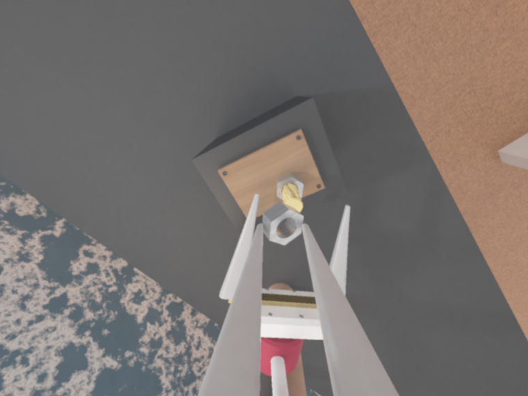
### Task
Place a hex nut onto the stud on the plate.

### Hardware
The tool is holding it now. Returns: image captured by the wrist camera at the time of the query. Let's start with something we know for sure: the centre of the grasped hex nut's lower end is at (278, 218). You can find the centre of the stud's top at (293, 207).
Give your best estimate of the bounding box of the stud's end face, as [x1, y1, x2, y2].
[285, 199, 302, 214]
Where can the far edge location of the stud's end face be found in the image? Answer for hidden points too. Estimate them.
(294, 214)
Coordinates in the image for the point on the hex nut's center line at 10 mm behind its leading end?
(284, 225)
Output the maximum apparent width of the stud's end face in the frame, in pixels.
17
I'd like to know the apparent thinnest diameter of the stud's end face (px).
15
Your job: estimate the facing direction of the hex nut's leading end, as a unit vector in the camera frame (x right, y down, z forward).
[-0.41, -0.40, 0.82]
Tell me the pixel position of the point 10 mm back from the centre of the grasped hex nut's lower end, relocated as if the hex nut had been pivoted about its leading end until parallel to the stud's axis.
(278, 226)
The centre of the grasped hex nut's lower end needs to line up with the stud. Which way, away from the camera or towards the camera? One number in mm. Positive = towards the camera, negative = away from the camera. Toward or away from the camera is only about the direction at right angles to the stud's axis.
-6.2
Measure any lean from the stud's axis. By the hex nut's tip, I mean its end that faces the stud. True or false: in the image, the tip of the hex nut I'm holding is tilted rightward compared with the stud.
False
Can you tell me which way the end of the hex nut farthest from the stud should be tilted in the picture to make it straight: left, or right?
Left
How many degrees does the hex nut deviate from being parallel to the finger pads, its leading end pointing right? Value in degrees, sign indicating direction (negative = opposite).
-24
